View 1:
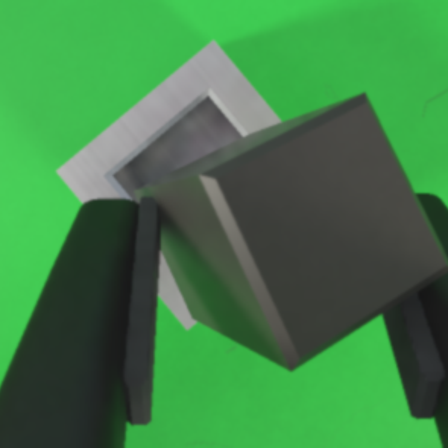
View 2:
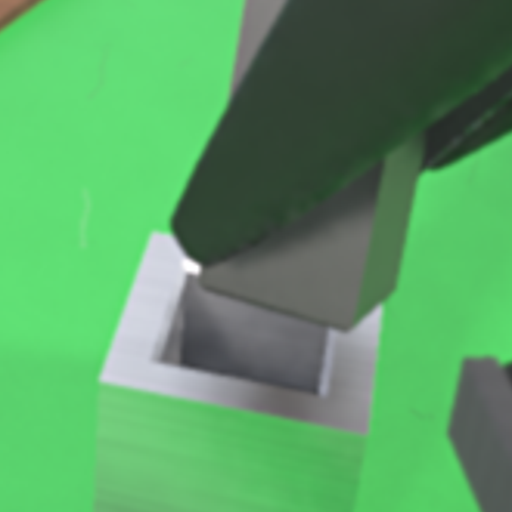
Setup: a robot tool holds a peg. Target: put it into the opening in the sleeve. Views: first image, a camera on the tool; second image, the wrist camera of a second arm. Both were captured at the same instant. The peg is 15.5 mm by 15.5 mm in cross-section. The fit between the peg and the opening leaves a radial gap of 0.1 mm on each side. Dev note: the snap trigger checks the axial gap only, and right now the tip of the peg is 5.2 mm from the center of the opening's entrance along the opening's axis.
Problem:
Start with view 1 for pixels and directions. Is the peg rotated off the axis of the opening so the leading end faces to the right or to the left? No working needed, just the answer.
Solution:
Left
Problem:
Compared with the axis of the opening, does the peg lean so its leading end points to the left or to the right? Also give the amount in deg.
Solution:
Left, 16 deg
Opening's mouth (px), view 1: [200, 184]
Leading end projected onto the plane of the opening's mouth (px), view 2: [291, 334]
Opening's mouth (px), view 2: [249, 323]
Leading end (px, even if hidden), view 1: [220, 222]
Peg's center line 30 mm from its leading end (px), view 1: [332, 223]
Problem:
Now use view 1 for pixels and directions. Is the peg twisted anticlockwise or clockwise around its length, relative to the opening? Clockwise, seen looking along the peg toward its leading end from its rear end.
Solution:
Clockwise
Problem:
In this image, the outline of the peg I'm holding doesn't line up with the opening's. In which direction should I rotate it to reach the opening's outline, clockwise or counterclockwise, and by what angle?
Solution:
Counterclockwise, 15°.
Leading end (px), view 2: [297, 294]
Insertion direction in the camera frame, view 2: [0.00, 0.85, 0.52]
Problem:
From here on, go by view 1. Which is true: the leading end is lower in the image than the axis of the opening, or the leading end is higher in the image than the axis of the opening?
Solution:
Lower
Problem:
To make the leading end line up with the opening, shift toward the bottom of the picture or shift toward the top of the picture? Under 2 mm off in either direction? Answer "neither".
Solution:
Up
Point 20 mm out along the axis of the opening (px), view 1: [194, 218]
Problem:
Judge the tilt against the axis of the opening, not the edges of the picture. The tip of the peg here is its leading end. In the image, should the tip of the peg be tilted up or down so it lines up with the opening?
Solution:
up
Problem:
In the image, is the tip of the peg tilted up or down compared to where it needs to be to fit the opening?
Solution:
down
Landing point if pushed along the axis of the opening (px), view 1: [220, 213]
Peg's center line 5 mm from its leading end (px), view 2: [306, 246]
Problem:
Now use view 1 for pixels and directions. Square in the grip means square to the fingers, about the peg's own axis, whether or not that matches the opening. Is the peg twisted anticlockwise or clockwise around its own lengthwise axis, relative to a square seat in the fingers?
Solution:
Anticlockwise
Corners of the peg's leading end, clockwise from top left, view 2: [205, 291], [255, 260], [385, 297], [345, 333]
